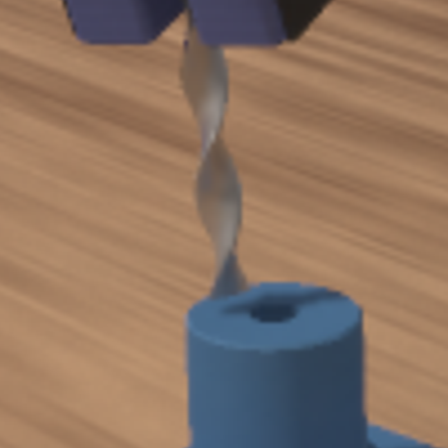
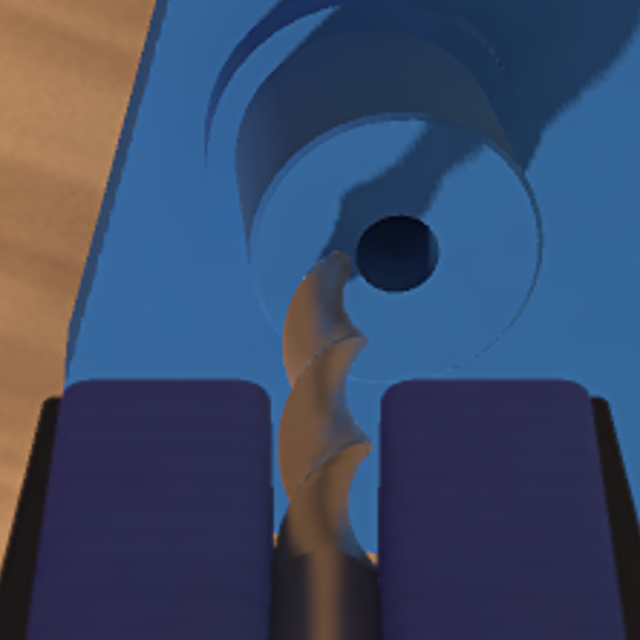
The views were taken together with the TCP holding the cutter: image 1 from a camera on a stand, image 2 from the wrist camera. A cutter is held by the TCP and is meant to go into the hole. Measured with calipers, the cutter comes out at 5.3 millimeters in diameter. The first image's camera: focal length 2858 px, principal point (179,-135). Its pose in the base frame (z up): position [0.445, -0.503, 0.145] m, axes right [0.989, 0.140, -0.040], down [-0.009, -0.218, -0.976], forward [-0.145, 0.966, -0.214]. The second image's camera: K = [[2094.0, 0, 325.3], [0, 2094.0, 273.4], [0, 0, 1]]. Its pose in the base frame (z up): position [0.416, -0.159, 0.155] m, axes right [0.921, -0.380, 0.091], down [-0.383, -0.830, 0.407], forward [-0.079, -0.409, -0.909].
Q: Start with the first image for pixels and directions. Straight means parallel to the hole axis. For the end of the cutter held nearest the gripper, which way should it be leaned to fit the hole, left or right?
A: right
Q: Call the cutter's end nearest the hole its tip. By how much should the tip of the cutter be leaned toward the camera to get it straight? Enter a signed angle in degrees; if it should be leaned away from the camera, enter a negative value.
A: -3°
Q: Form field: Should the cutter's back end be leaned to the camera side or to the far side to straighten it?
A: The back end should be leaned 3° to the camera side.
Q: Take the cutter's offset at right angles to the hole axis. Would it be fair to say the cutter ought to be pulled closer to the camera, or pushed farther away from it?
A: pulled
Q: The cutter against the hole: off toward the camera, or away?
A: away
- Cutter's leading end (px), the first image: (229,292)
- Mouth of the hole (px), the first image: (273,313)
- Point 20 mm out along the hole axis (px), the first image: (267,135)
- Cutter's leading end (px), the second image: (325,284)
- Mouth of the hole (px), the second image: (397,254)
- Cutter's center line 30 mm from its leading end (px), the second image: (325,522)
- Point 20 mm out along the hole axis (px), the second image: (441,396)
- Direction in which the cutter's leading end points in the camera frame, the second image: [0.00, -0.40, 0.92]
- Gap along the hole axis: 1.9 mm
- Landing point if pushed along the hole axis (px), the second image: (323,272)
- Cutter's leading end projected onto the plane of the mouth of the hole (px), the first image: (229,309)
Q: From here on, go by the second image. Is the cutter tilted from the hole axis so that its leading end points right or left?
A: Right
